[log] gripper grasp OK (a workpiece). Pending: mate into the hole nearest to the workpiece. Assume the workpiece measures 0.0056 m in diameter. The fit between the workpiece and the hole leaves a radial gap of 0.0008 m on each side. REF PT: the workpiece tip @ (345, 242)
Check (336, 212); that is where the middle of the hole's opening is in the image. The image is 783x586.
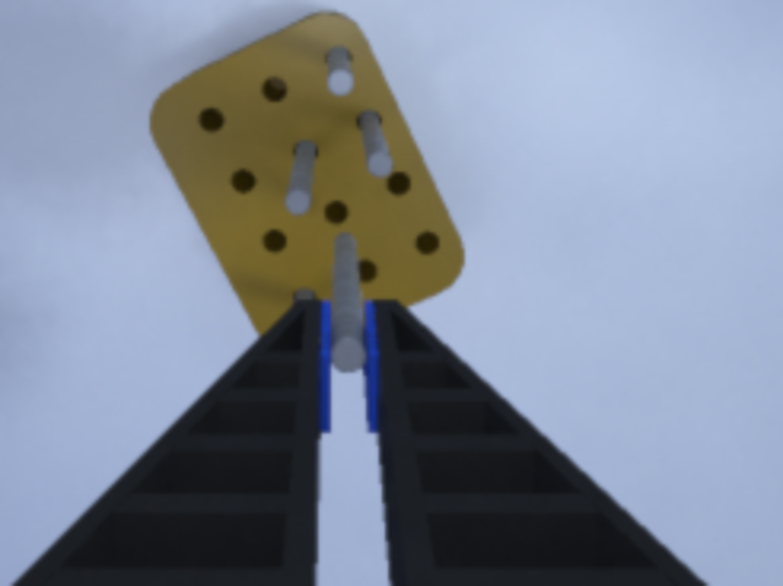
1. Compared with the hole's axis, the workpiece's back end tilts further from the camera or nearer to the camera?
Nearer
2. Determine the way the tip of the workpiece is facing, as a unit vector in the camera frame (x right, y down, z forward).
[0.01, -0.07, 1.00]
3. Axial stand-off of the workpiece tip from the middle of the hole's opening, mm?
Hard to tell from this far: probably 9 to 31 mm. A closer look would help.
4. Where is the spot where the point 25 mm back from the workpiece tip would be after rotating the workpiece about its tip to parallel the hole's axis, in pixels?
(347, 282)
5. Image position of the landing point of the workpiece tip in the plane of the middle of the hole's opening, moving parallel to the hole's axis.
(343, 212)
